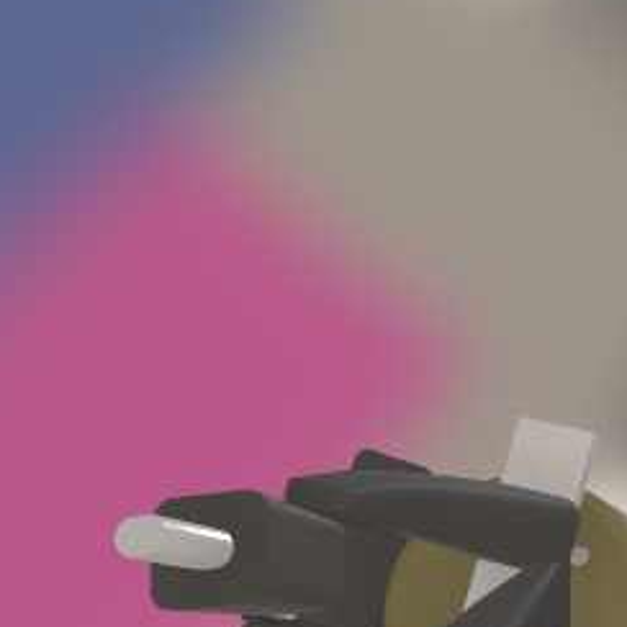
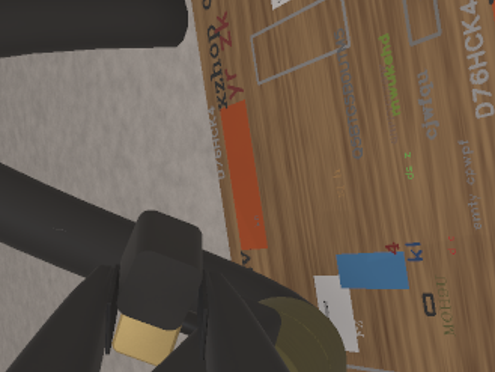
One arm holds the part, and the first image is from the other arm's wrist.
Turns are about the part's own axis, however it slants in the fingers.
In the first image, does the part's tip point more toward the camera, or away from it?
toward

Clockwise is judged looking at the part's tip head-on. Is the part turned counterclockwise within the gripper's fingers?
yes

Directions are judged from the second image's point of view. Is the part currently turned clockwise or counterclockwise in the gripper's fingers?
clockwise
